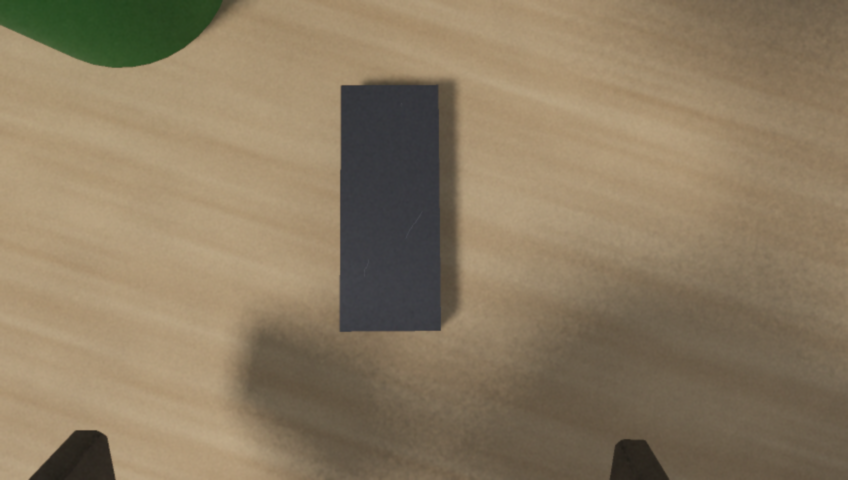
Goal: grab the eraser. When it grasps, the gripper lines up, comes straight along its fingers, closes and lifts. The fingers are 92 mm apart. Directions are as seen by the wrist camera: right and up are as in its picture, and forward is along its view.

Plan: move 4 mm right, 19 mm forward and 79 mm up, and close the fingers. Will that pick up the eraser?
No

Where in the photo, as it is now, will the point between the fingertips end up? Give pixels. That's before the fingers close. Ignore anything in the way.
(388, 68)

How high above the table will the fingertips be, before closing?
34 mm
